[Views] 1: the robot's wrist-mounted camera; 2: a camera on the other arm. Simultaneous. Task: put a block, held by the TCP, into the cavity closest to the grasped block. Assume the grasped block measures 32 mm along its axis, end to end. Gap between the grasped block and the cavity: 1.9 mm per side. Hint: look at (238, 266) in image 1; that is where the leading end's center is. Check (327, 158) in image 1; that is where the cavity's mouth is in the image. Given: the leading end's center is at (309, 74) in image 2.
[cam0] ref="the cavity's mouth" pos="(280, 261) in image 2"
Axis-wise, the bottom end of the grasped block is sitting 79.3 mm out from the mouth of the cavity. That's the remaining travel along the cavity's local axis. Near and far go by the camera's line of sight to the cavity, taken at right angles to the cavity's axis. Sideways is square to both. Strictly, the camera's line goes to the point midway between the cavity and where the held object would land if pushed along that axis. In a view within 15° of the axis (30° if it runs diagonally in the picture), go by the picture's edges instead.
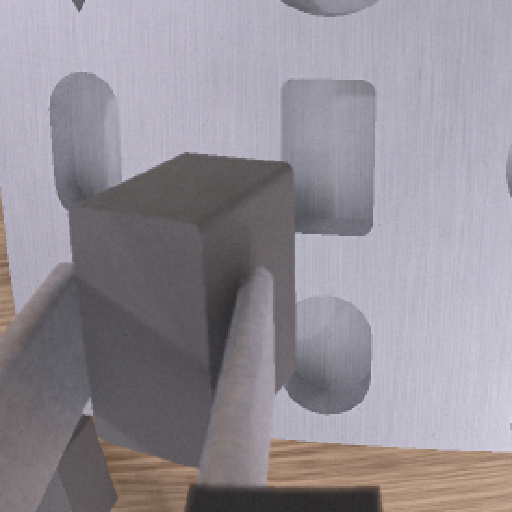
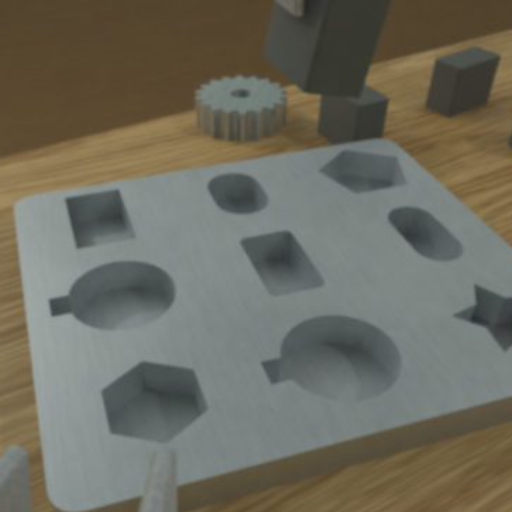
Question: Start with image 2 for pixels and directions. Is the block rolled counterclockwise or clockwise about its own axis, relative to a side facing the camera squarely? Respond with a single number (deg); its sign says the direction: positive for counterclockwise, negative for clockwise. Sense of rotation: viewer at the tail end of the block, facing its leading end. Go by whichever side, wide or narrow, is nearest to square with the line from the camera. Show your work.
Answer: Across its leading end, its midline runs from (281, 72) to (336, 77)
Square to the camera, that would run from (279, 67) to (339, 82)
So it's rolled about 29° counterclockwise
So: 29

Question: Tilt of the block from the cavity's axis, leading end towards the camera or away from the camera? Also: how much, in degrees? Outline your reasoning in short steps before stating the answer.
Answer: Leading end at (309, 74)
20 mm back along its center line: (326, 12)
If it were straight, that would be at (314, 12)
The difference has a component of 1.9 px away from the camera
At about 0.96 px/mm, that's 1.9 / 0.96 = 2.0 mm
Its tail end leans asin(2.0 / 20) = 6° that way, so its leading end points towards the camera
So: 6° towards

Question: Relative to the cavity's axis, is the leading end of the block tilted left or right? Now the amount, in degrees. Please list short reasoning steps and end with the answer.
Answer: Leading end at (309, 74)
20 mm back along its center line: (326, 12)
If it were straight, that would be at (314, 12)
The difference has a component of 11.5 px right
At about 3.09 px/mm, that's 11.5 / 3.09 = 3.7 mm
Its tail end leans asin(3.7 / 20) = 11° that way, so its leading end points left
So: 11° left

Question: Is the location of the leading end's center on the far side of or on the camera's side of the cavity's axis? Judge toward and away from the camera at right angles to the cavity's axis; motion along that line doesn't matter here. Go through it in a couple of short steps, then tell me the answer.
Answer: Image 2: leading end at (309, 74), cavity at (280, 261)
Image 1: leading end at (238, 266), cavity at (327, 158)
Let g be the gap along the axis, d the offset away from image 2's camera, and s the offset to the right in image 2
s ≈ 5.2 mm
In image 2 it looks 64.7 mm out along the axis: 0.8 g + 0.6 d - 0.01 s = 64.7
In image 1 it looks 23.8 mm out along the axis: 0.27 g + 0.96 d + 0.03 s = 23.8
Solving: g = 79.2 mm, d = 2.4 mm
So: Far side
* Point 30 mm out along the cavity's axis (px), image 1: (311, 190)
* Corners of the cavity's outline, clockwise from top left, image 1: (280, 78), (375, 80), (372, 236), (281, 232)
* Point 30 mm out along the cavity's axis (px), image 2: (285, 201)
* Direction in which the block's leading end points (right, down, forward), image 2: [-0.18, 0.76, 0.63]
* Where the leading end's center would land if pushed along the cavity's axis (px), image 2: (293, 259)
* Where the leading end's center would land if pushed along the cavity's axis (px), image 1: (307, 156)
